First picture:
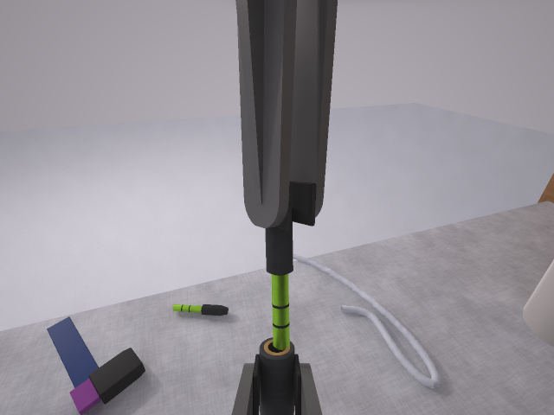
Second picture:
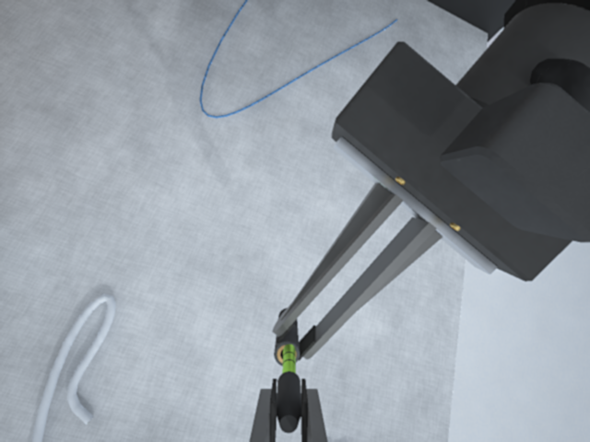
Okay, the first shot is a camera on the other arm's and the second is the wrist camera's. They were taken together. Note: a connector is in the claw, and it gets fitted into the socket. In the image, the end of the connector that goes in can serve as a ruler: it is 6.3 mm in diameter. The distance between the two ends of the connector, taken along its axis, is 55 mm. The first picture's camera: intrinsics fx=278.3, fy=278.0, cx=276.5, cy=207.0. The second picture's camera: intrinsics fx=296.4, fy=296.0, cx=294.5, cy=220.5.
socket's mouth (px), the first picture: [277, 346]
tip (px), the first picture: [281, 346]
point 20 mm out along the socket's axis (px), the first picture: [277, 299]
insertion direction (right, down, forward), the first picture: [0.00, 0.99, 0.14]
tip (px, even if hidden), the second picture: [289, 349]
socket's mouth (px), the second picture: [286, 354]
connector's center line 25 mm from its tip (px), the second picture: [289, 375]
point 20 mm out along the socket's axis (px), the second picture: [286, 374]
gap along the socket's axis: 3.1 mm
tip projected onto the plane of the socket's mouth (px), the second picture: [289, 346]
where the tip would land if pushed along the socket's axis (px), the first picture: [281, 353]
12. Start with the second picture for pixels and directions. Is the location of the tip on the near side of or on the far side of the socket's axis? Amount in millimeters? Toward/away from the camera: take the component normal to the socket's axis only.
4.4 mm to the near side
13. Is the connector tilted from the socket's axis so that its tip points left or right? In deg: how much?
0°
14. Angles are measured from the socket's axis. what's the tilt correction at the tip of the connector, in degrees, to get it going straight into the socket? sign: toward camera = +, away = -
-2°
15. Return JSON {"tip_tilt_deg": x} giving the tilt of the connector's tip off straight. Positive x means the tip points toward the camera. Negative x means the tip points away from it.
{"tip_tilt_deg": 2}
